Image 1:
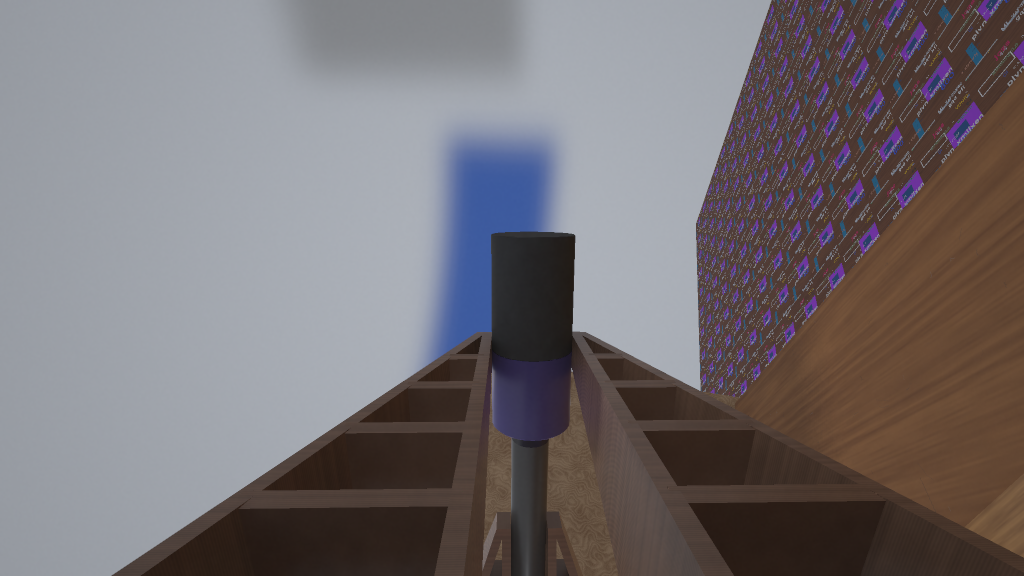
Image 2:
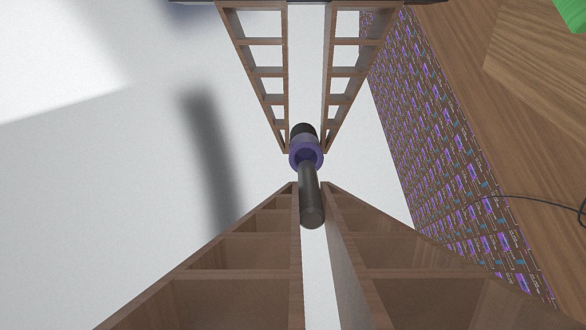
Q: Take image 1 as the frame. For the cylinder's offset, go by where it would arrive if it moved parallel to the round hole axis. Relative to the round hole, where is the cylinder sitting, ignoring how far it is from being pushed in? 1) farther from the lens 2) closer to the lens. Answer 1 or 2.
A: 1
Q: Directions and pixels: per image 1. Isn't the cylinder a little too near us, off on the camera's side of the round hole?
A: No
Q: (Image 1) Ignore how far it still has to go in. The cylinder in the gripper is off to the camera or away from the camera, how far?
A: Away from the camera, 3.0 mm.
